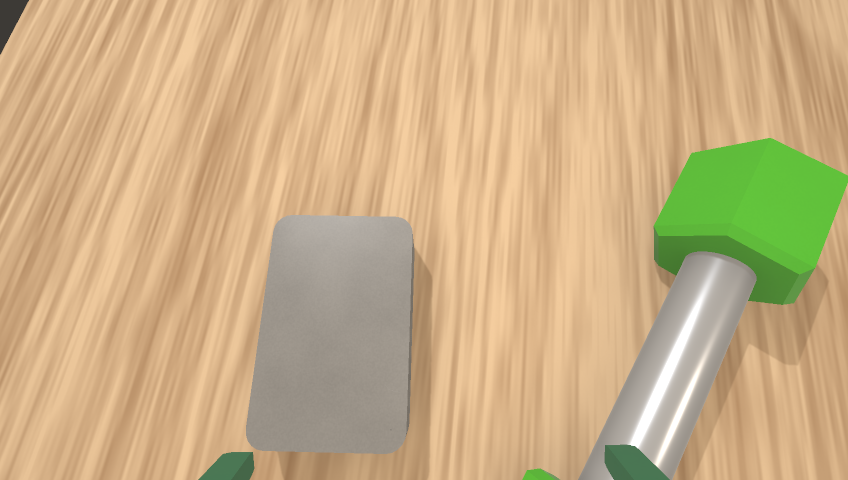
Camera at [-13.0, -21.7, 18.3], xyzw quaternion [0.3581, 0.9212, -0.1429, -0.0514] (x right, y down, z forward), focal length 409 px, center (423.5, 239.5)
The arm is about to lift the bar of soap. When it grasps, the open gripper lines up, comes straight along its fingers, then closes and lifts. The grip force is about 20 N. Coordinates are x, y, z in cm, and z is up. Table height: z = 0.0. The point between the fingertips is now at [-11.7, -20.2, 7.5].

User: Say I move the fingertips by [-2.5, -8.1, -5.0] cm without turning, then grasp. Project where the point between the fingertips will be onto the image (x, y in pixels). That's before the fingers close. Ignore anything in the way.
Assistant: [338, 223]

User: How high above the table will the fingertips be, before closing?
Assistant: 2.5 cm

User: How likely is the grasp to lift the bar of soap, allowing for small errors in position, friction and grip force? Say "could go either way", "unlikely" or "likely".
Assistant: could go either way

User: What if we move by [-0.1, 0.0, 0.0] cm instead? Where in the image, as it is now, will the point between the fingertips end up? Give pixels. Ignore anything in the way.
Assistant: [431, 454]

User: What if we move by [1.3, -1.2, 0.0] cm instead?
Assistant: [353, 455]

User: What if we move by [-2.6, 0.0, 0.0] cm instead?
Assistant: [504, 379]
